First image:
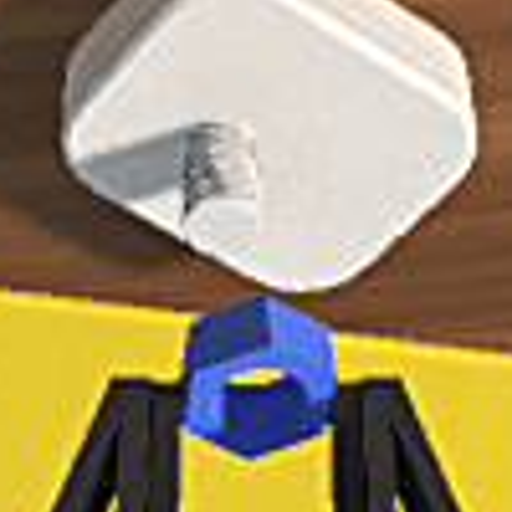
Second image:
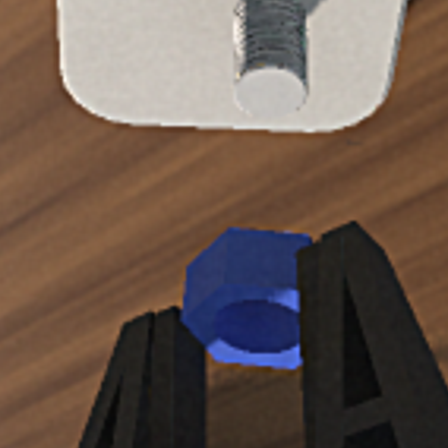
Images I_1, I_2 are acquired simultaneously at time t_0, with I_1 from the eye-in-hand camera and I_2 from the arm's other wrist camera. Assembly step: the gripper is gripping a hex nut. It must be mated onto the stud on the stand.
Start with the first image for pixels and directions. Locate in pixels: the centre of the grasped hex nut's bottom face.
(253, 350)

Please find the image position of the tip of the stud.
(221, 228)

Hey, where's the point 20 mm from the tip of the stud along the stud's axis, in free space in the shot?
(225, 424)

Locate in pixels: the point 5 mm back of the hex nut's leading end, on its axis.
(260, 403)

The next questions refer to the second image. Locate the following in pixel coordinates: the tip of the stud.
(270, 93)

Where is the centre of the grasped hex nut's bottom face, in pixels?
(264, 269)

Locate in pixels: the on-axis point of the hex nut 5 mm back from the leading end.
(260, 326)

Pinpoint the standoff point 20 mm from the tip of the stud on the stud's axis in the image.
(270, 298)

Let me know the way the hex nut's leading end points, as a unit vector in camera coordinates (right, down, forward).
[0.13, -0.77, 0.62]

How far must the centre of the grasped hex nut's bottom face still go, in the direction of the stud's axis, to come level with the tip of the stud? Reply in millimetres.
15.1 mm

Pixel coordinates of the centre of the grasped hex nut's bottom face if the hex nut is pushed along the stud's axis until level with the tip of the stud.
(264, 120)

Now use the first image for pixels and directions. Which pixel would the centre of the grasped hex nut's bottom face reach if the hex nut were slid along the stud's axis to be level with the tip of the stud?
(248, 205)

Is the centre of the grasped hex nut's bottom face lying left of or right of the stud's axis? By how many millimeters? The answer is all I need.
2.0 mm right

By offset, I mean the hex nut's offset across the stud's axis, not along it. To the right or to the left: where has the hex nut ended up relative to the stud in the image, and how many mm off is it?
To the right, 2.0 mm

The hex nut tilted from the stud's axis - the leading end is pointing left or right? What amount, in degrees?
4° left

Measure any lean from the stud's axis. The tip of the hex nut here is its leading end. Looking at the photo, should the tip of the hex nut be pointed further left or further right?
It should be pointed further right.

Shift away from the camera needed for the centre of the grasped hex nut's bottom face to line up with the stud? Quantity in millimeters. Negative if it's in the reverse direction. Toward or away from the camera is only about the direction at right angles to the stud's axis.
2.1
